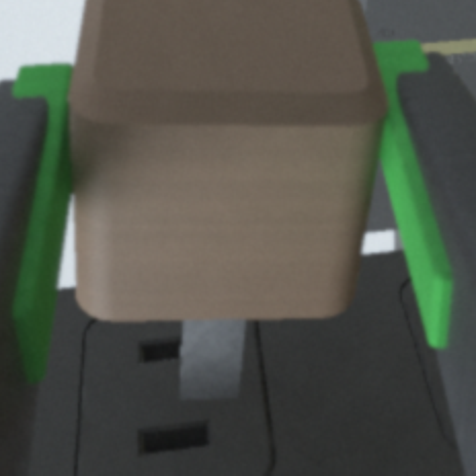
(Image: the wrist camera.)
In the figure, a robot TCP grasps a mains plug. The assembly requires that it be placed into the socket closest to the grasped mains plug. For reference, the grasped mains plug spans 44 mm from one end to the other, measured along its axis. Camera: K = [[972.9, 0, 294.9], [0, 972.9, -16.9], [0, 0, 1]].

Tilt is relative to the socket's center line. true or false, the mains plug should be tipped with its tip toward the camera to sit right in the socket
true

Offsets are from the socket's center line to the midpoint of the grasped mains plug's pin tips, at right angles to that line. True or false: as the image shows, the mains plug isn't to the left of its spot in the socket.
True

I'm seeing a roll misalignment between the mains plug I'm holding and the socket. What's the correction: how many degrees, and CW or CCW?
2° CCW

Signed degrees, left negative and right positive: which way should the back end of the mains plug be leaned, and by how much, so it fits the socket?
-6°

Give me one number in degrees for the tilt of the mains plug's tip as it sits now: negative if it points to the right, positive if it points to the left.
+6°

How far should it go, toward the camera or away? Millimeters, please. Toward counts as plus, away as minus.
-1.3 mm

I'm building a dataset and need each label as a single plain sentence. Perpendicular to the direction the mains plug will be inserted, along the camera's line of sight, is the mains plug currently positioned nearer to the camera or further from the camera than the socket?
It is positioned nearer to the camera.

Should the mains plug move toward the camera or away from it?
away
